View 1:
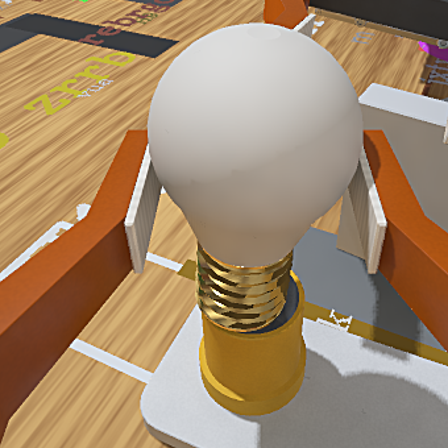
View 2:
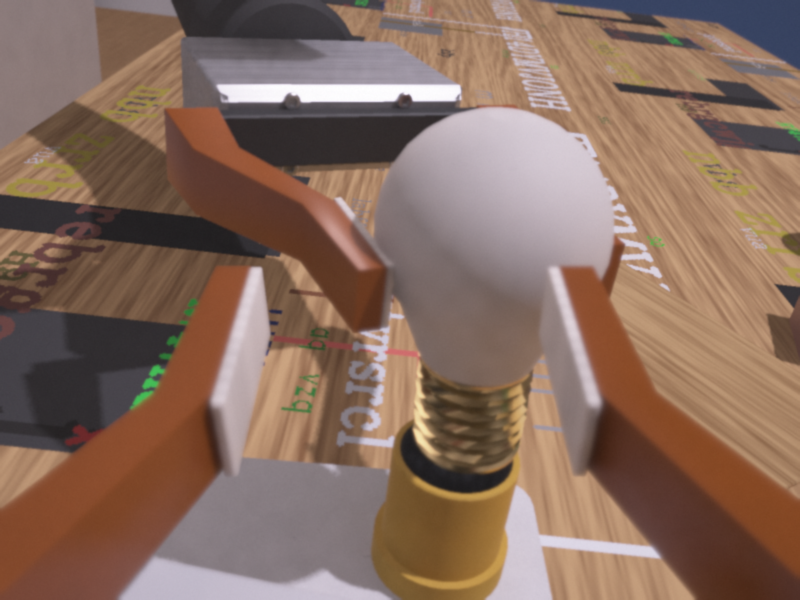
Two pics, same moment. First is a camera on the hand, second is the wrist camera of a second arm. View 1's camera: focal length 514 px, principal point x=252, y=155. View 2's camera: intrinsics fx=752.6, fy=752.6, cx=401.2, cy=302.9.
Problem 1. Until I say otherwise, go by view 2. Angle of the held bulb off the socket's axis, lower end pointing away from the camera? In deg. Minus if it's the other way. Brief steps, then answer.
Lower end at x=466, y=438
50 mm back along its center line: x=488, y=252
If it were straight, that would be at x=504, y=250
The difference has a component of 4.2 px towards the camera
At about 2.13 px/mm, that's 4.2 / 2.13 = 2.0 mm
Its upper end leans asin(2.0 / 50) = 2° that way, so its lower end points away from the camera
So: 2
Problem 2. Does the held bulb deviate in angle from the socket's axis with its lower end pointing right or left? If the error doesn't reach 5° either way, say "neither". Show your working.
Lower end at x=466, y=438
50 mm back along its center line: x=488, y=252
If it were straight, that would be at x=504, y=250
The difference has a component of 14.4 px left
At about 4.96 px/mm, that's 14.4 / 4.96 = 2.9 mm
Its upper end leans asin(2.9 / 50) = 3° that way, so its lower end points right
So: neither
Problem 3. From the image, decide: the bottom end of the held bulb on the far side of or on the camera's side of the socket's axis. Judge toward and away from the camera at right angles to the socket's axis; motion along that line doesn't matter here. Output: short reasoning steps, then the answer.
View 2: lower end at x=466, y=438, socket at x=456, y=452
View 1: lower end at x=241, y=295, socket at x=252, y=294
Let g be the gap along the axis, d the offset away from view 2's camera, and s the offset to the right in view 2
s ≈ 1.6 mm
In view 2 it looks 3.6 mm out along the axis: 0.76 g + 0.65 d = 3.6
In view 1 it looks -0.4 mm out along the axis: 0.63 g - 0.64 d + 0.43 s = -0.4
Solving: g = 1.8 mm, d = 3.5 mm
So: far side
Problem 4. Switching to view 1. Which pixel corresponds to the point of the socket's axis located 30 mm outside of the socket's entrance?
x=252, y=216
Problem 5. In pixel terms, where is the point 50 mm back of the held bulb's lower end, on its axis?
x=253, y=151
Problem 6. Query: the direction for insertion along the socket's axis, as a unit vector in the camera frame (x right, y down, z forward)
[0.00, 0.81, 0.58]
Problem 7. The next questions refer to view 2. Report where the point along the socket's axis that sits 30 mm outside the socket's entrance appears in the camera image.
x=477, y=346
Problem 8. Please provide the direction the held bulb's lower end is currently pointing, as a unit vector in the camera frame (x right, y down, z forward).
[-0.04, 0.84, 0.53]
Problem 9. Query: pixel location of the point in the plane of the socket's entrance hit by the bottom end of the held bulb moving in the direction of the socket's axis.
x=465, y=444
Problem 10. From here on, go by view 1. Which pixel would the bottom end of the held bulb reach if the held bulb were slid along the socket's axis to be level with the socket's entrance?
x=241, y=299
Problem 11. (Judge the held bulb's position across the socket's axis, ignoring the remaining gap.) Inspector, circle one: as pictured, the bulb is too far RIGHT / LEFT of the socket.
Left
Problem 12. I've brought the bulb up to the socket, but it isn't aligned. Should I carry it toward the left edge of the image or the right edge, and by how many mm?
The right edge, 3.3 mm
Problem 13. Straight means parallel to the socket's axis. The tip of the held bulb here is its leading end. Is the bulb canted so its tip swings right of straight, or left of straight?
Left
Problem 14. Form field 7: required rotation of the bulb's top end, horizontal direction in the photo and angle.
Left, 4°
